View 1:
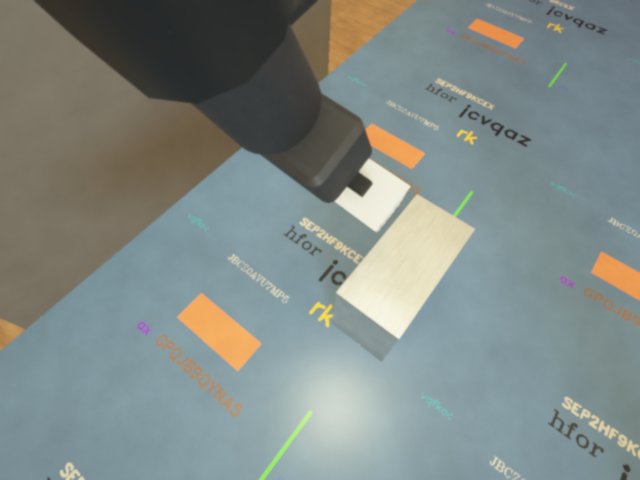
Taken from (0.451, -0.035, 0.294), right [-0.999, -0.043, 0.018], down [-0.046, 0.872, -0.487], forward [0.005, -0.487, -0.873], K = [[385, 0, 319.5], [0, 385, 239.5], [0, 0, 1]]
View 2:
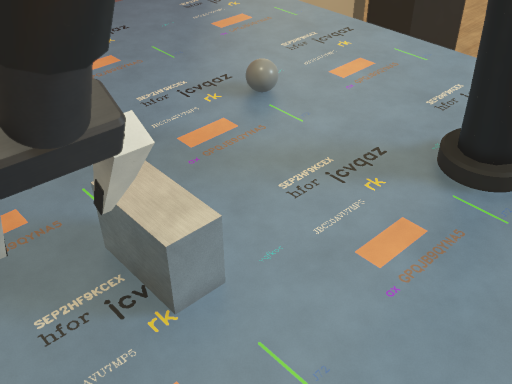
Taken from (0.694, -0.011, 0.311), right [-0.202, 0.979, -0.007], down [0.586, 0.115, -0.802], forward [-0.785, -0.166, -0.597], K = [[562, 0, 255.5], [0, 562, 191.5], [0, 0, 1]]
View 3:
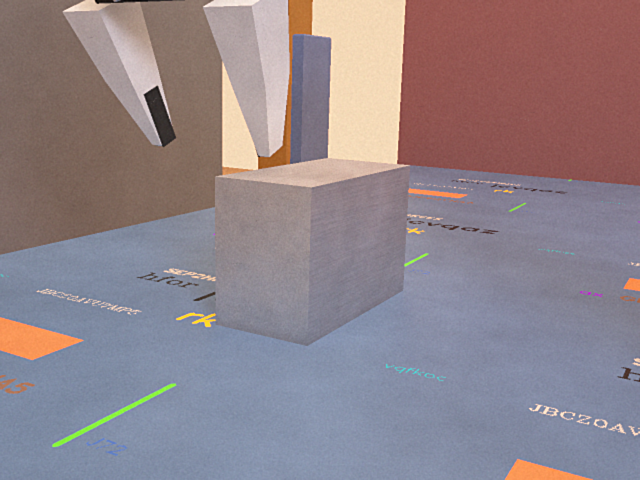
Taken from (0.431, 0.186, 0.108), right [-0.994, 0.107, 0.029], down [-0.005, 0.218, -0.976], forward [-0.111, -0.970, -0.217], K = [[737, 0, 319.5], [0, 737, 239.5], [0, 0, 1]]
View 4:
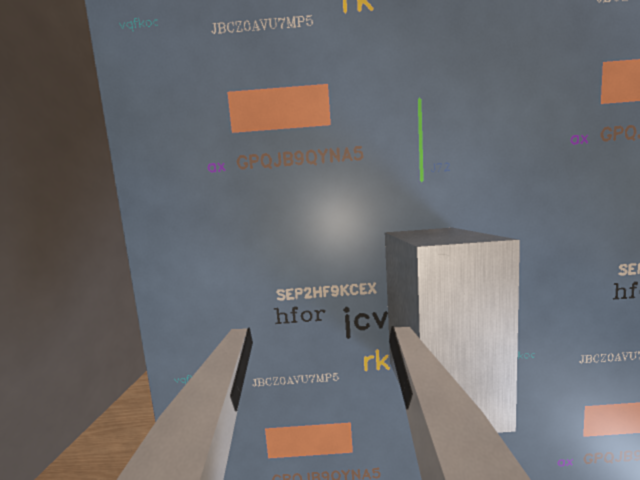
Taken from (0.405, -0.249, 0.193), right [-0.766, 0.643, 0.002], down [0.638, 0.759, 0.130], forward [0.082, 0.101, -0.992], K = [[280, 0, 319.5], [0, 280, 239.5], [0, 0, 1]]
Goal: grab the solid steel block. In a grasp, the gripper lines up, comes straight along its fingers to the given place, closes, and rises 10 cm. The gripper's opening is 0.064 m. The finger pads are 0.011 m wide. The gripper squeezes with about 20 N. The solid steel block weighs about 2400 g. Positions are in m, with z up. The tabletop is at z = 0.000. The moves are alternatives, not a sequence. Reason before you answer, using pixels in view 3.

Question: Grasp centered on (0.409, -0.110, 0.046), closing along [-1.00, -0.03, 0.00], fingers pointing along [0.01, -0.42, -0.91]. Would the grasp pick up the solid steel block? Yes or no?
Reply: Open fingertips: (213, 229) and (369, 229)
Their height above the table: 0.046 m
Way in: clear.
The fingers overlap it by 0.022 m from their tips.
They meet a corner or a slope.
That's too steep for friction to hold.
Answer: No

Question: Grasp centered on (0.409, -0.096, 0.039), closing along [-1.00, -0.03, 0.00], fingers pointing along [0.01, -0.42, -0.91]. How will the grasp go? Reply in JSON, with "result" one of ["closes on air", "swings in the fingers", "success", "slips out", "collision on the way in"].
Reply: Open fingertips: (211, 254) and (373, 253)
Their height above the table: 0.039 m
Way in: clear.
The fingers overlap it by 0.009 m from their tips.
They meet a corner or a slope.
That's too steep for friction to hold.
Answer: {"result": "slips out"}
